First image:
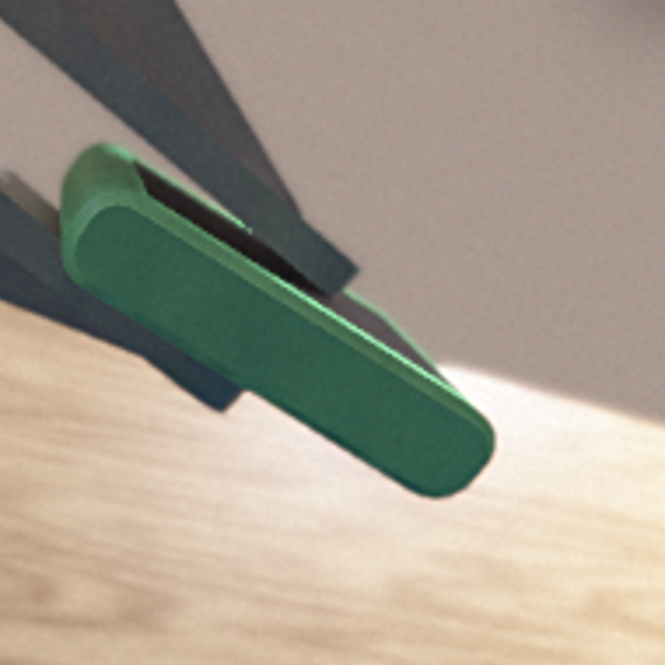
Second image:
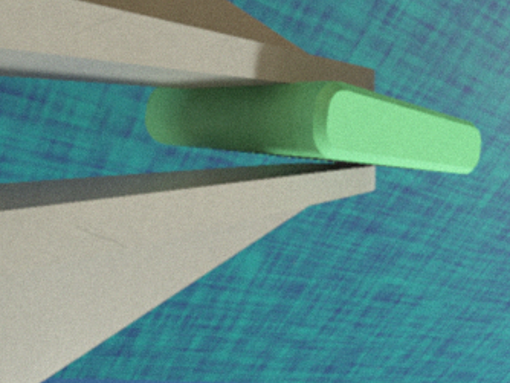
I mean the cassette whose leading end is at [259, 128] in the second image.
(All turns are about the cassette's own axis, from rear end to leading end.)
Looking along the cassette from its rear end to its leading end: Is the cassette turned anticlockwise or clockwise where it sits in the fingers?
clockwise
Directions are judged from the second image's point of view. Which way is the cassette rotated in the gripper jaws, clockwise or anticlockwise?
clockwise
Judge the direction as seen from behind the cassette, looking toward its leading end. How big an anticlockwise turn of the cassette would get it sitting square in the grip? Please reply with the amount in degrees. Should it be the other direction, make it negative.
7
